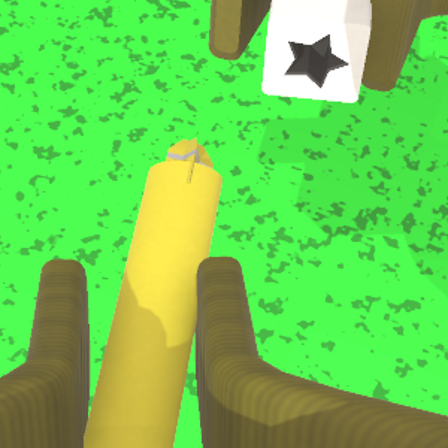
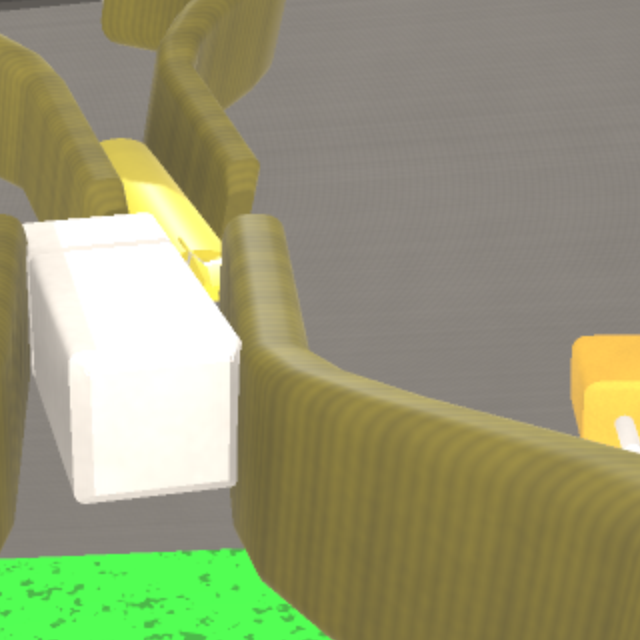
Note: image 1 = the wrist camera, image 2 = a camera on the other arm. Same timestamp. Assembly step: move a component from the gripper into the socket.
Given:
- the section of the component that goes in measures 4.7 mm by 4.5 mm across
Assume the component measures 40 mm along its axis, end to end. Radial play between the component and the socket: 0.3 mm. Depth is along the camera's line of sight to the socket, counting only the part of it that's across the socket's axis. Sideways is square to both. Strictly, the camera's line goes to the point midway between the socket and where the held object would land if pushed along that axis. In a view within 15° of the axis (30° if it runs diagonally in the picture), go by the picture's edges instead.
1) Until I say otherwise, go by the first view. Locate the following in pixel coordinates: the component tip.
(192, 145)
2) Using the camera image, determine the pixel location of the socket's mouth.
(314, 61)
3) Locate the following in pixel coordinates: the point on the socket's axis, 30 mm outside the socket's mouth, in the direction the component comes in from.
(289, 287)
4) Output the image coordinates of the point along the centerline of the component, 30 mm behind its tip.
(140, 386)
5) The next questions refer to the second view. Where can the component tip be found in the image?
(209, 294)
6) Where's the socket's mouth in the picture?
(88, 281)
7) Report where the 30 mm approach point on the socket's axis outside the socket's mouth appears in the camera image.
(31, 167)
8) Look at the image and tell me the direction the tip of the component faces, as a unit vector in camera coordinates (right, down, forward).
[0.16, 0.38, -0.91]
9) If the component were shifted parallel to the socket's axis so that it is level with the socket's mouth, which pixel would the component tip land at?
(238, 334)
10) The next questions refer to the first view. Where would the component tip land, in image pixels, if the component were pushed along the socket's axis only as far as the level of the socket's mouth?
(203, 91)
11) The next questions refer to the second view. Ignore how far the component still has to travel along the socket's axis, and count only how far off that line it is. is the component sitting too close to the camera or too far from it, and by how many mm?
too far from the camera, 9.8 mm
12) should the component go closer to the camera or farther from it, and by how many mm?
closer to the camera, 9.8 mm
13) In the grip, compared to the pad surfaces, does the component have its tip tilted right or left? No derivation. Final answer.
left
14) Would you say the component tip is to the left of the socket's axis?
no
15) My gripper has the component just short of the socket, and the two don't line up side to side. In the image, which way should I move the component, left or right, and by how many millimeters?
Left, 7.3 mm
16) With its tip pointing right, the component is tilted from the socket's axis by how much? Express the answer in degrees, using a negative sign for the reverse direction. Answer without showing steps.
0
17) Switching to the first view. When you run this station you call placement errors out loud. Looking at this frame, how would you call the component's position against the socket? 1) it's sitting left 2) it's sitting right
1
